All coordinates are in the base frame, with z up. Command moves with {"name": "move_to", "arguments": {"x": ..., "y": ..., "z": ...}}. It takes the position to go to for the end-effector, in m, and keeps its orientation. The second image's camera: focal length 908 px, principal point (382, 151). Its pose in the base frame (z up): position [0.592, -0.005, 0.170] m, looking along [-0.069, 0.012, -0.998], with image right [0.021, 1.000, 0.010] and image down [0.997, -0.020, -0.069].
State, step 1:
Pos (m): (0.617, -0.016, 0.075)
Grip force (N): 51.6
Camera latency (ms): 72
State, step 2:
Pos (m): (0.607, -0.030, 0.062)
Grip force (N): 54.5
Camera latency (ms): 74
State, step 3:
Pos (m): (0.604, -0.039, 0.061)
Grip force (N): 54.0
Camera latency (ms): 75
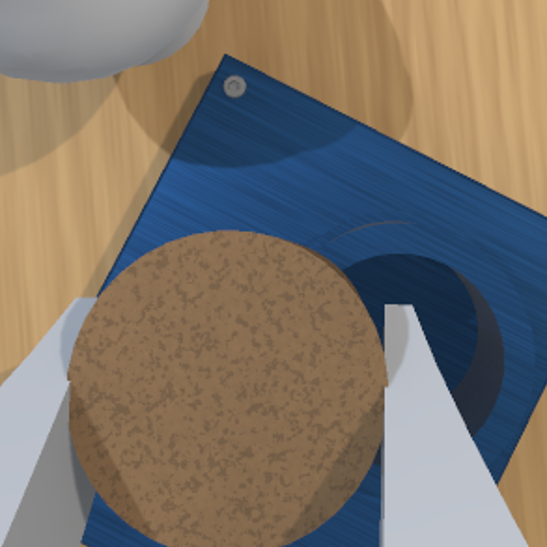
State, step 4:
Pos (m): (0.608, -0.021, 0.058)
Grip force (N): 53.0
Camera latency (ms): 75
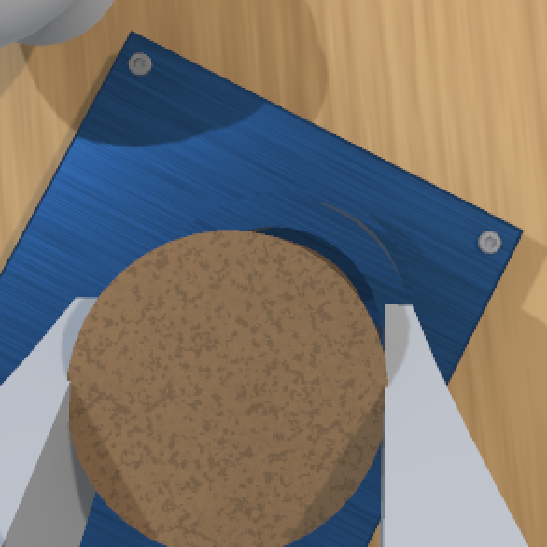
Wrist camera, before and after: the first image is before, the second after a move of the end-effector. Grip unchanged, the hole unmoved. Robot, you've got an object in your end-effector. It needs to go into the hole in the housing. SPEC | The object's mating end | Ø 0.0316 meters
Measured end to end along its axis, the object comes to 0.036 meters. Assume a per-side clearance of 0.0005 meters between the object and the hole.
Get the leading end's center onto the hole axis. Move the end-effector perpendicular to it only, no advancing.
{"name": "move_to", "arguments": {"x": 0.608, "y": -0.021, "z": 0.058}}

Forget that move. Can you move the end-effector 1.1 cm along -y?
{"name": "move_to", "arguments": {"x": 0.608, "y": -0.032, "z": 0.058}}

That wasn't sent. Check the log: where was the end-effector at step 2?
(0.607, -0.030, 0.062)

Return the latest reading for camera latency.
75 ms
